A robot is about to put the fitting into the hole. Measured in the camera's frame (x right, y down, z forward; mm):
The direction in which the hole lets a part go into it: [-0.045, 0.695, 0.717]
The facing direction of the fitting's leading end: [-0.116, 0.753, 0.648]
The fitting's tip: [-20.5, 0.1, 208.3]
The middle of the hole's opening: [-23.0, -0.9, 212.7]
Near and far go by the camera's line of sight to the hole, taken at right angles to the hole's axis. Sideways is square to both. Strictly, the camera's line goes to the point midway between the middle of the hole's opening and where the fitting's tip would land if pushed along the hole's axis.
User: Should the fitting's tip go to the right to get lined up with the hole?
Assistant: no
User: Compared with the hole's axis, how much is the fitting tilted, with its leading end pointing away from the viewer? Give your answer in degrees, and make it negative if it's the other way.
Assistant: -5
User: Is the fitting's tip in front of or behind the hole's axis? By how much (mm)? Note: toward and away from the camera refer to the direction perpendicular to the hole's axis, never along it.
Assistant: 4.0 mm in front
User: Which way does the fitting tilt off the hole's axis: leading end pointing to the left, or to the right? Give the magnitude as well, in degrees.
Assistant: 5° left
